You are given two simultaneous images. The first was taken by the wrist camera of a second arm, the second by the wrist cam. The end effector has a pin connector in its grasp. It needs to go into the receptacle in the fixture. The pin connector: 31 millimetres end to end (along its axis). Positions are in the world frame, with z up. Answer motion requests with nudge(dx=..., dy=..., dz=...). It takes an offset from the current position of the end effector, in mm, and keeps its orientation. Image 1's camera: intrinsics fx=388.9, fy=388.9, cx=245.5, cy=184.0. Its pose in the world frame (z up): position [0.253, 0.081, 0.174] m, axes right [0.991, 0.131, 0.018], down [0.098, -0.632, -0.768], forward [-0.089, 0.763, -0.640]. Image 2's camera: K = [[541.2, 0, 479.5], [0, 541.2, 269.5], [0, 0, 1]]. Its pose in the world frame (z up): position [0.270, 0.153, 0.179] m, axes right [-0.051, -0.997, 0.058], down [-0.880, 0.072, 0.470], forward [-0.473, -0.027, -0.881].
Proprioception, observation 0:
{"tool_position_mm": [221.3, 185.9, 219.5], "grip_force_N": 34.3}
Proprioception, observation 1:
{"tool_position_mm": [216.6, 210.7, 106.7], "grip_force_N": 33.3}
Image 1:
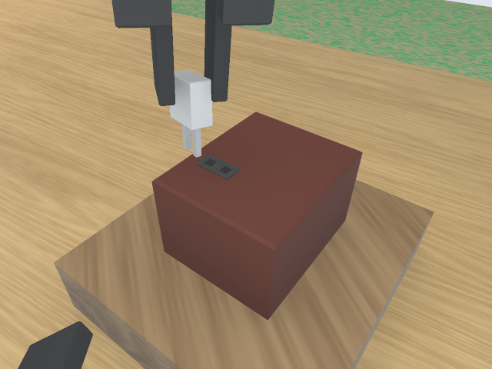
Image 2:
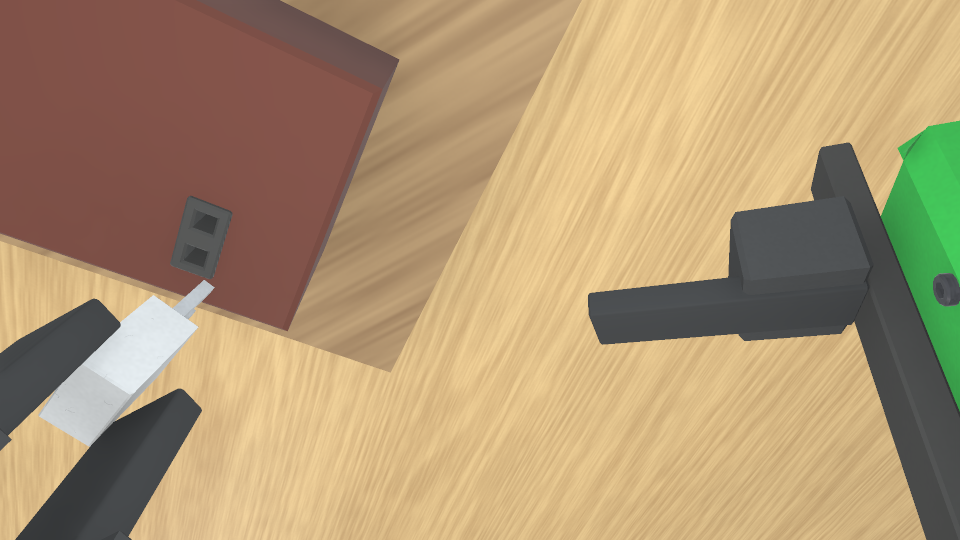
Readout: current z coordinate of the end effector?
106.7 mm
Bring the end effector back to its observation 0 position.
nudge(dx=4.7, dy=-24.8, dz=112.8)
